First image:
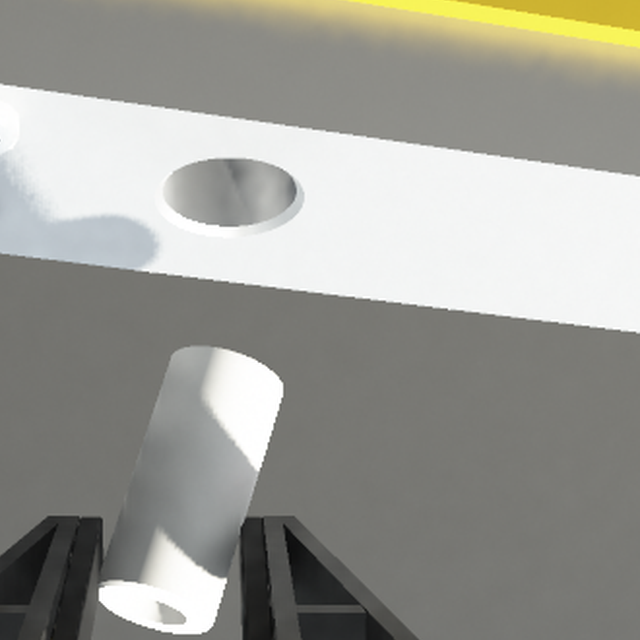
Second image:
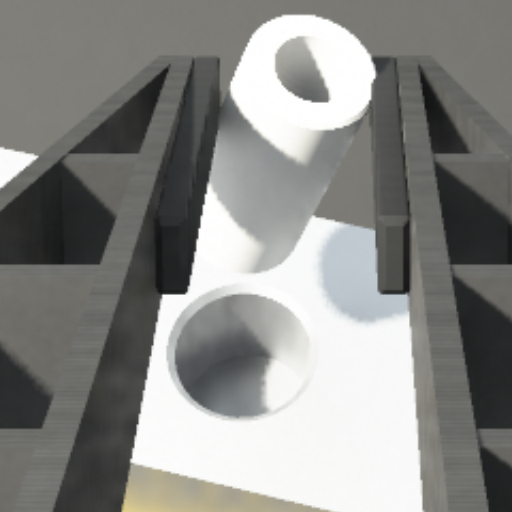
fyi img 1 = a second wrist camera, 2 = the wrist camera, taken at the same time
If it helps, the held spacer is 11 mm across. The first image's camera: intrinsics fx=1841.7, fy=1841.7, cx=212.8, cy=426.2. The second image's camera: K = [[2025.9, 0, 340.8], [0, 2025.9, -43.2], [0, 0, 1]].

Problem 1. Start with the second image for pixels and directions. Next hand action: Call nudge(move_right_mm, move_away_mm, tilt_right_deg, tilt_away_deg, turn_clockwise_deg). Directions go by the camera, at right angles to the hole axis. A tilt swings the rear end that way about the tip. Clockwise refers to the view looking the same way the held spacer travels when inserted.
nudge(-0.7, -4.4, -16, 1, 0)
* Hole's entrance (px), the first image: [229, 198]
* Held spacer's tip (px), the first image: [226, 376]
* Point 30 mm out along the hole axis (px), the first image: [230, 490]
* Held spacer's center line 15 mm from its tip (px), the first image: [181, 519]
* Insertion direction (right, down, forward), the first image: [0.00, -0.91, 0.42]
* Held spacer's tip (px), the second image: [240, 218]
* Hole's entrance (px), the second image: [242, 350]
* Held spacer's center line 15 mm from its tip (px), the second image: [283, 128]
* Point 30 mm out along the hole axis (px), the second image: [228, 181]
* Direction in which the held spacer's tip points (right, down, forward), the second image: [-0.28, 0.59, 0.75]
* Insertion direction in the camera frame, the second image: [0.00, 0.61, 0.79]
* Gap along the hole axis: 16.6 mm
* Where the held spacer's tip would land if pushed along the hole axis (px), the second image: [247, 308]
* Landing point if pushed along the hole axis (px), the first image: [226, 222]
